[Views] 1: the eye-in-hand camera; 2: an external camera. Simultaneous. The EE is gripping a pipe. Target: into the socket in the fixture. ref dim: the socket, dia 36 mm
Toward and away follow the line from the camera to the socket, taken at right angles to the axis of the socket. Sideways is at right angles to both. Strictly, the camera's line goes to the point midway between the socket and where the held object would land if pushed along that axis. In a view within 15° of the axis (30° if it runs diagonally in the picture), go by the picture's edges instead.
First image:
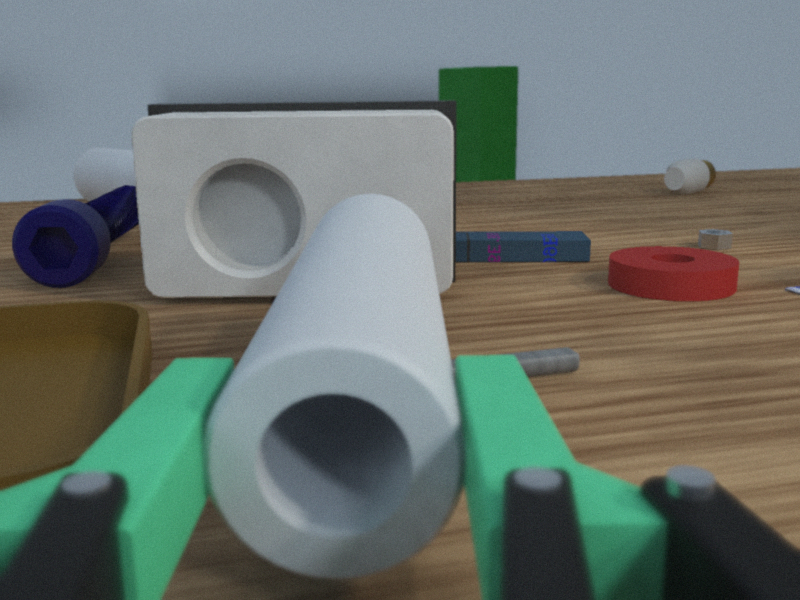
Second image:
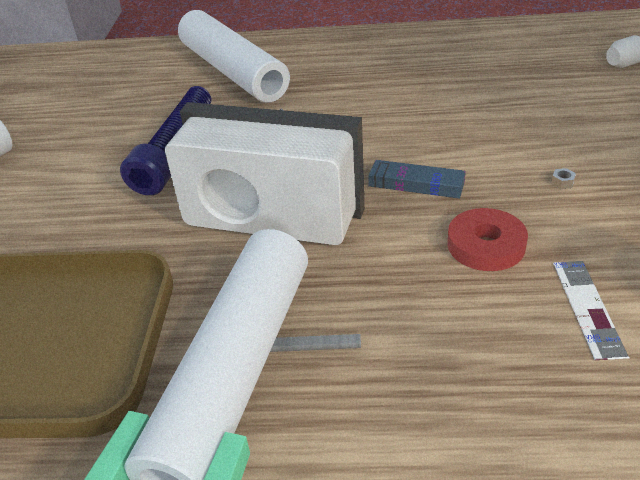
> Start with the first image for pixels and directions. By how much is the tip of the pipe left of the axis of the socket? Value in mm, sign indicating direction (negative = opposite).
-42.5

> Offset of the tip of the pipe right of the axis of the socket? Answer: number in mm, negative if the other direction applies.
42.5

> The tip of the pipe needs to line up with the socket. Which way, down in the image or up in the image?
Up

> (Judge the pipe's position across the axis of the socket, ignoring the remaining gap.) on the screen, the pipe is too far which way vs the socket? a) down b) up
a

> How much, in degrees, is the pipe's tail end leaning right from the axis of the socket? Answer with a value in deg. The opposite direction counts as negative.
0.0
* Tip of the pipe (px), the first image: (370, 253)
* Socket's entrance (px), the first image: (245, 219)
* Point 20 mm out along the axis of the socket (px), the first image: (234, 229)
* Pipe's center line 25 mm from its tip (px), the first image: (367, 273)
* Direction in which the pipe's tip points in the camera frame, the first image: [0.00, -0.25, 0.97]
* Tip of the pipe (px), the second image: (277, 254)
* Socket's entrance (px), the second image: (228, 197)
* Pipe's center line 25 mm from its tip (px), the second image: (261, 286)
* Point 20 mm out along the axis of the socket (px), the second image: (215, 218)
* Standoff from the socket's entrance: 37.4 mm
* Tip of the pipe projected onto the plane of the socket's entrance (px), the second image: (298, 211)
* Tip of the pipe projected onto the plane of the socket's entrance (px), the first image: (374, 230)

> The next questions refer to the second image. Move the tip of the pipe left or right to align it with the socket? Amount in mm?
39.1 mm left

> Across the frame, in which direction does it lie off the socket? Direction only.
right
